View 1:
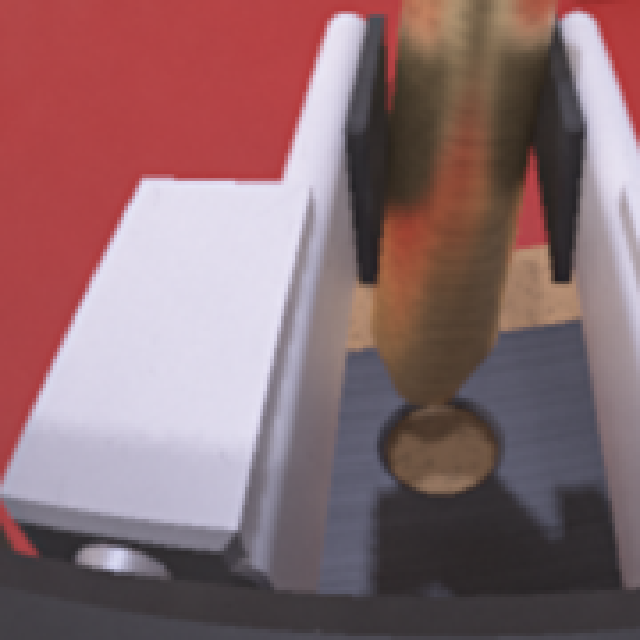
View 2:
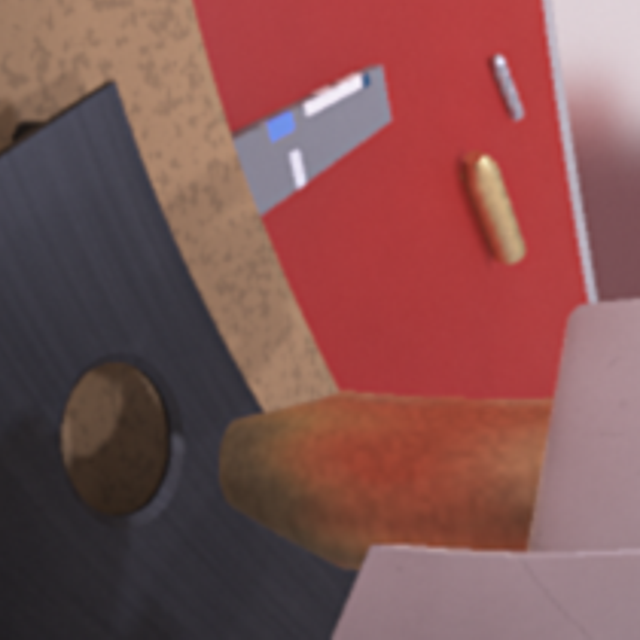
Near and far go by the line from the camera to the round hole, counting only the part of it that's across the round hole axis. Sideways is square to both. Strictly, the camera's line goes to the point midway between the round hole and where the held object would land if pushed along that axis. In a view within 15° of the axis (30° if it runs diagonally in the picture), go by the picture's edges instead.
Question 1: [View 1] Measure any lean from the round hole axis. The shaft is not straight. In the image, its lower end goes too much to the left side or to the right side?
left

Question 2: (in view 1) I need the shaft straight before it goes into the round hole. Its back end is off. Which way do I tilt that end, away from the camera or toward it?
Toward the camera.

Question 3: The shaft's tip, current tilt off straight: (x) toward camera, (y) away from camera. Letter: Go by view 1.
x

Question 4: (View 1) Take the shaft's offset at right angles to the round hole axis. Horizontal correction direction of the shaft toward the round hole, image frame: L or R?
R

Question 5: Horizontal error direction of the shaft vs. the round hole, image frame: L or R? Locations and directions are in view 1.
L

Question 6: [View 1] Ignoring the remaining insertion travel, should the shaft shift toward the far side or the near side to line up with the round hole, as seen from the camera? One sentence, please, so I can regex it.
It should shift toward the far side.

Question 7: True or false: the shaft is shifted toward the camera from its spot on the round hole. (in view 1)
True

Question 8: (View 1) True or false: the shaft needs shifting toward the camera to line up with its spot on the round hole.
False
